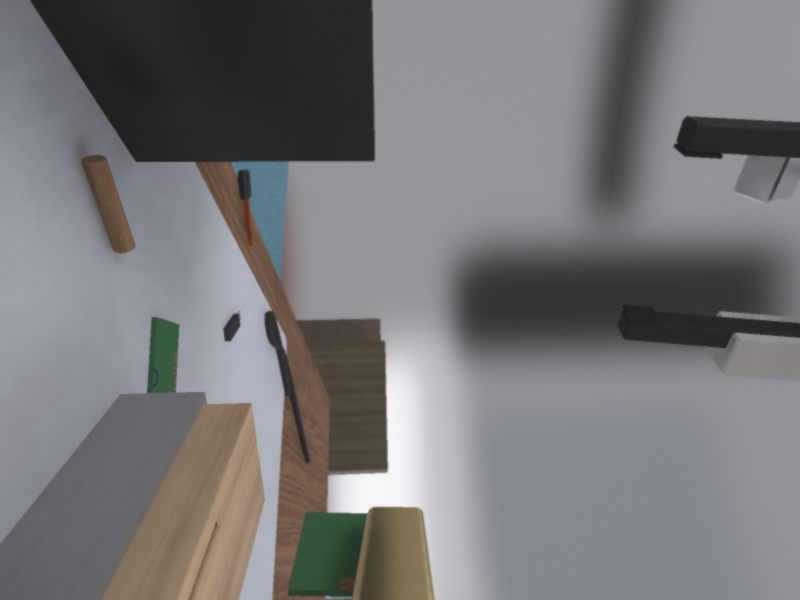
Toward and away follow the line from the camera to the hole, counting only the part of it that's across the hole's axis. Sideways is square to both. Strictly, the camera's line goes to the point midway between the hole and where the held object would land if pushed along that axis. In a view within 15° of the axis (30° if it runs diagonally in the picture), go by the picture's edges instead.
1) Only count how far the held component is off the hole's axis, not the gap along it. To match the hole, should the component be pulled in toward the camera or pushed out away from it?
Pushed out
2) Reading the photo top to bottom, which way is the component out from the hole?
Toward the top
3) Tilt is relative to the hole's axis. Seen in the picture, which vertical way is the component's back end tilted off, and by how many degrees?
Down, 3°
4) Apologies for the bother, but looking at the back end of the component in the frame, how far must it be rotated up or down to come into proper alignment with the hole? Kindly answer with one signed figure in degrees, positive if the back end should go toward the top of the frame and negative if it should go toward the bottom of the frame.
+3°
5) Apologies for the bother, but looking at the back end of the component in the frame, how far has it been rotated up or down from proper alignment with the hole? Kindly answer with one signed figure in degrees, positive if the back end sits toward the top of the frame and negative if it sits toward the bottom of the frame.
-3°
